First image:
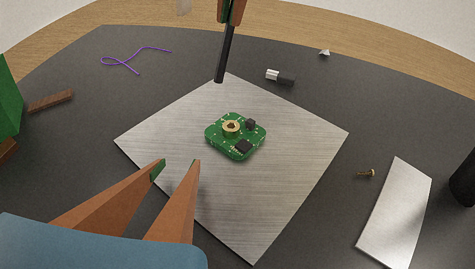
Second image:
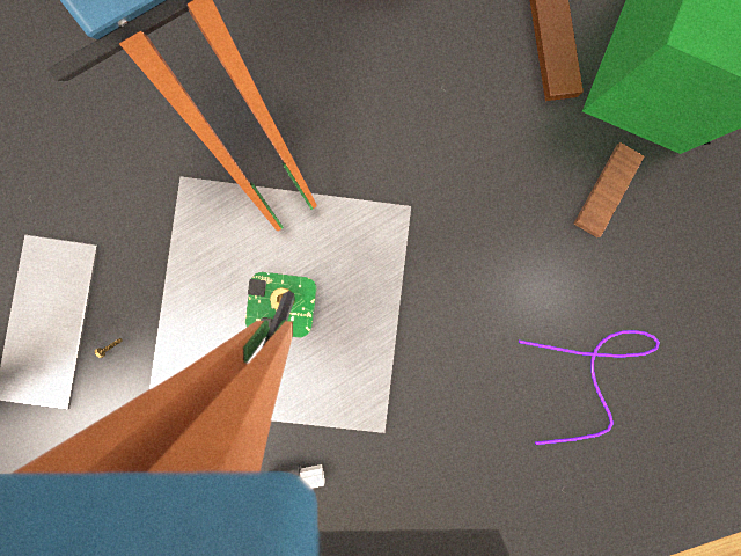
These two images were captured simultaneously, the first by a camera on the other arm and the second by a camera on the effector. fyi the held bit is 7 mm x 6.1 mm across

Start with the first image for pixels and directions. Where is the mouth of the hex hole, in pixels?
(231,125)

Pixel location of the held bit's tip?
(217,82)

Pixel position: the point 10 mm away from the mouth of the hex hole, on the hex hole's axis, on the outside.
(231,116)

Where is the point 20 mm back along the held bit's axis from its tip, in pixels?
(223,57)

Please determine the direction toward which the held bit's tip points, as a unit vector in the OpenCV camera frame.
[-0.22, 0.89, 0.41]

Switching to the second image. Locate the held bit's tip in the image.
(289,296)

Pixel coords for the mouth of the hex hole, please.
(281,299)

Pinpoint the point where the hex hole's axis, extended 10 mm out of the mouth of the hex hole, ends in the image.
(278,299)

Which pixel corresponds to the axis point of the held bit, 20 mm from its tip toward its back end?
(283,310)

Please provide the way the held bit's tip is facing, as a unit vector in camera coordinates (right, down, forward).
[-0.06, -0.34, 0.94]

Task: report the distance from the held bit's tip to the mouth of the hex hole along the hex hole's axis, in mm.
39.8 mm

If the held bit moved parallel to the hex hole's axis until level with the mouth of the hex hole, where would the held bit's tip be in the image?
(299,295)

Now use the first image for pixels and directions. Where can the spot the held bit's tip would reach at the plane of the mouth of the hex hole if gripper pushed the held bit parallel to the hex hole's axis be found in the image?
(218,121)

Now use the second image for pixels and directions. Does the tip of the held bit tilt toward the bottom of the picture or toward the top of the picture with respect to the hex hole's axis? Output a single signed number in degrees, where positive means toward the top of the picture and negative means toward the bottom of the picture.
+22

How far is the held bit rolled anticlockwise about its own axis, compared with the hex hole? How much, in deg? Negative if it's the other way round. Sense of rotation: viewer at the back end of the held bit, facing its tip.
+6

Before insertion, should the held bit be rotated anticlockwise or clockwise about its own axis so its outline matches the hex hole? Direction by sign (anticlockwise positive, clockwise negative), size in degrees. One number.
-6

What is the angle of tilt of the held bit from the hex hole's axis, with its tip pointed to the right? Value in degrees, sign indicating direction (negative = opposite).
-1

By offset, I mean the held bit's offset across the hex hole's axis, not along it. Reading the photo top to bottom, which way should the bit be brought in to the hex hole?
Toward the bottom

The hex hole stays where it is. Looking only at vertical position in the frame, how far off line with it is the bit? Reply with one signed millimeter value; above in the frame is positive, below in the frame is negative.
+2.5 mm

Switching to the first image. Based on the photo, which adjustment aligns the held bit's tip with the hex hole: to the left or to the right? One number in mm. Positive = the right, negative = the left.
+10.9

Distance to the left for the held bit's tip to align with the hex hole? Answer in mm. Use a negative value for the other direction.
-10.9
